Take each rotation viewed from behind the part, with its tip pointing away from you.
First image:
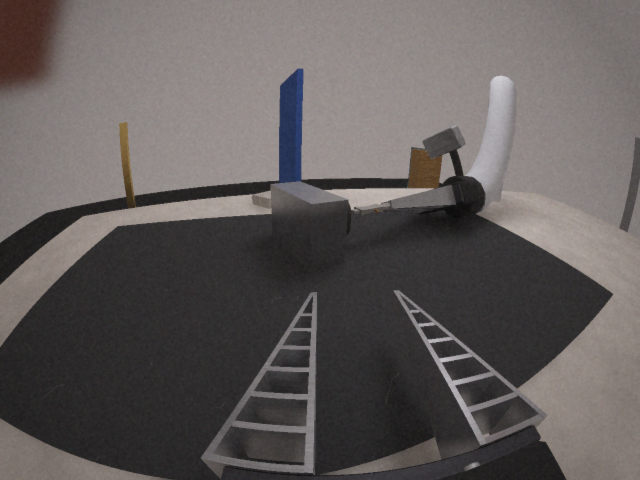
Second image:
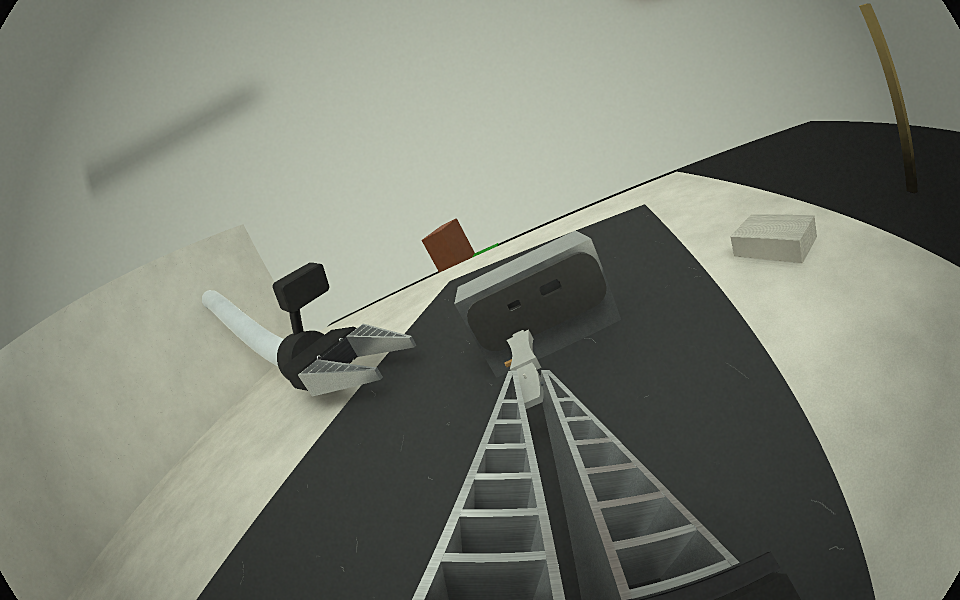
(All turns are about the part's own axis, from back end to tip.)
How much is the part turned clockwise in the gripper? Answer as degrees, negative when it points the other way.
-28
